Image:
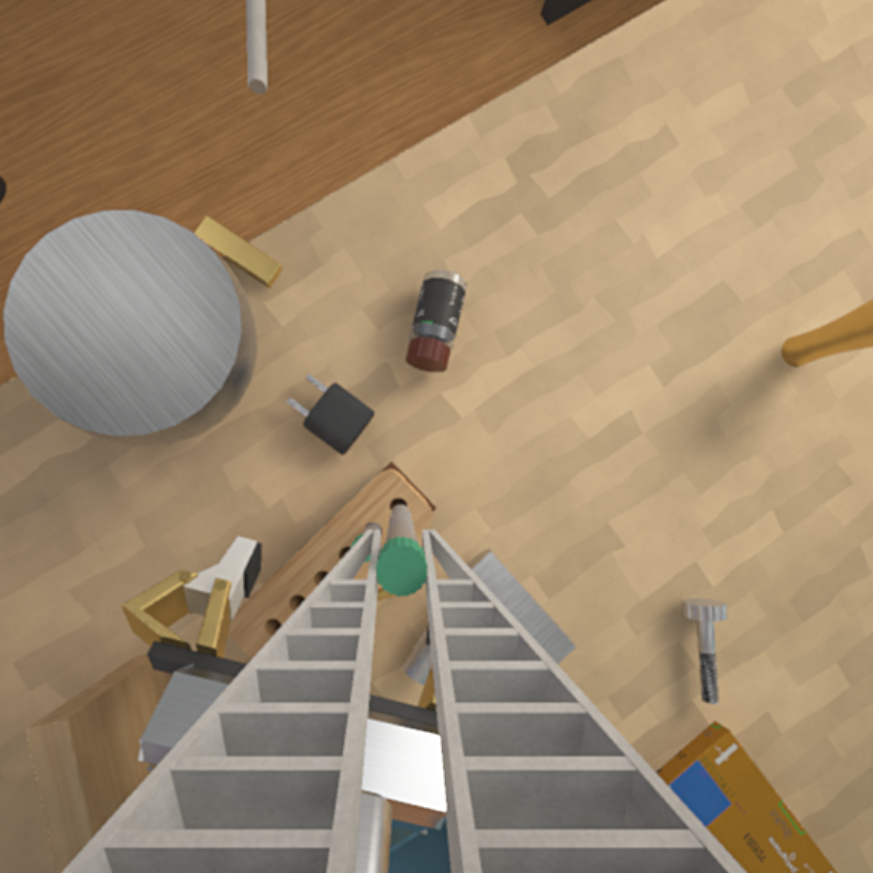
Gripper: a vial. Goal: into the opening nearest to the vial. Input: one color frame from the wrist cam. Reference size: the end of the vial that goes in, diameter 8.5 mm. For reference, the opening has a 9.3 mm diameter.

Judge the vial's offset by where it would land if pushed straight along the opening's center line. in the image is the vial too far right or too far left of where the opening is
too far right
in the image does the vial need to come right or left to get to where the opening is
left
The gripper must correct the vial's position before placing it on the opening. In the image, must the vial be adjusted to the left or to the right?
To the left
